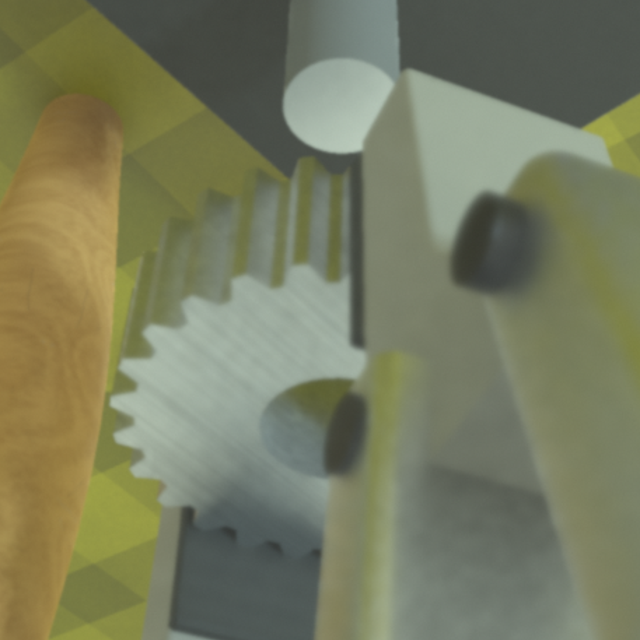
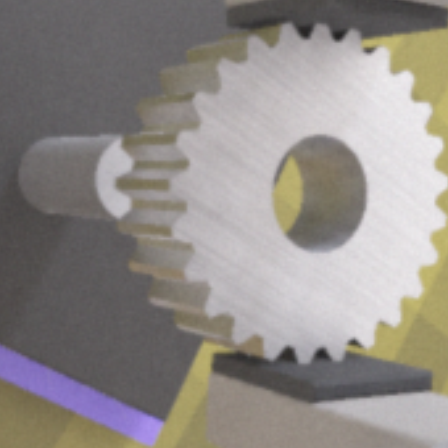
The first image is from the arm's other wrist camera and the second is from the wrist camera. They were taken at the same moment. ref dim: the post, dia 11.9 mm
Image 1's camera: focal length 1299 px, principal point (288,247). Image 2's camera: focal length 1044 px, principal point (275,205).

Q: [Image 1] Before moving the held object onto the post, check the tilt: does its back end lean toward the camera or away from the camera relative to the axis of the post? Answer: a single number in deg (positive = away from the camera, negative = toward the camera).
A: -1
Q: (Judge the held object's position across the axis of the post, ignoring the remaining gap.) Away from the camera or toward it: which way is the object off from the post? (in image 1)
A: away
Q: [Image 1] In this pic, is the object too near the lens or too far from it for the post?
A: Too far
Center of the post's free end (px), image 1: (341,107)
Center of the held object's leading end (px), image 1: (341,320)
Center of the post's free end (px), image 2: (136,178)
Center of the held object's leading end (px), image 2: (257,191)
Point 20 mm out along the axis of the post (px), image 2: (213,182)
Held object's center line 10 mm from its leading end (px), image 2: (309,193)
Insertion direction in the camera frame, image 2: [-0.57, -0.04, 0.82]
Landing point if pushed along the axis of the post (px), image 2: (139,185)
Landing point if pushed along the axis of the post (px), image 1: (343,115)
